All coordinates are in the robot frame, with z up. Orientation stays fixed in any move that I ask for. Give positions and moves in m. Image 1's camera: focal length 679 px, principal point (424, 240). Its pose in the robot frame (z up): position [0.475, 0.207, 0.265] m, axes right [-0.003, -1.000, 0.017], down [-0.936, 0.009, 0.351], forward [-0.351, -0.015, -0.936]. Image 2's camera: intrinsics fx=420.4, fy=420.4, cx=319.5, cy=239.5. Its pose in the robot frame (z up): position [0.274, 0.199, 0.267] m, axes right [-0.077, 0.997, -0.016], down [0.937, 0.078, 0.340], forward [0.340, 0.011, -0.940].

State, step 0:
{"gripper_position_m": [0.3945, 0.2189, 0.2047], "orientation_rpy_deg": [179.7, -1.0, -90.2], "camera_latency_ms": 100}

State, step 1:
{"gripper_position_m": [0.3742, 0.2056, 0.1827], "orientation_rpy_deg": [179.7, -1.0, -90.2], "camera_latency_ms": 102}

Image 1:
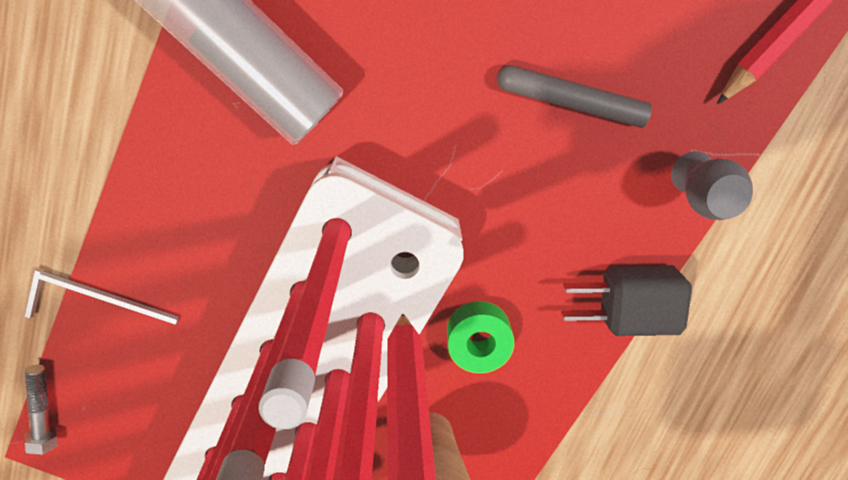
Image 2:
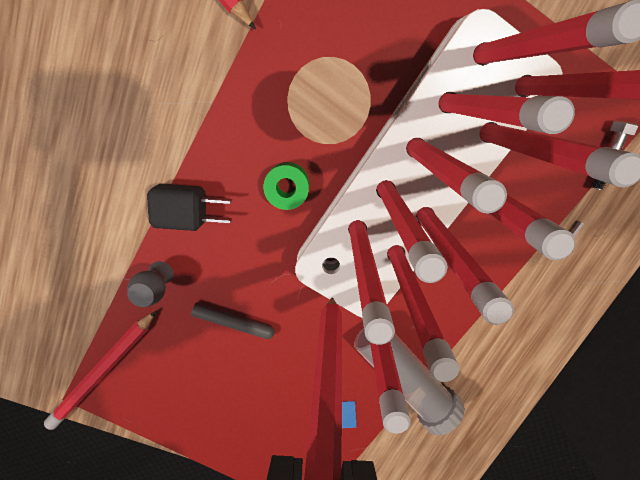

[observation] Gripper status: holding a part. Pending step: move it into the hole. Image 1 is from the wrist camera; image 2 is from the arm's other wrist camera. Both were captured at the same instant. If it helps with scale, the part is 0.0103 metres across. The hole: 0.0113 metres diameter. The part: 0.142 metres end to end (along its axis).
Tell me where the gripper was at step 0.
[0.3945, 0.2189, 0.2047]

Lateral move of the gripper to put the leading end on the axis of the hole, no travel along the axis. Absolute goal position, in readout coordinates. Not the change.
[0.3739, 0.2053, 0.1827]
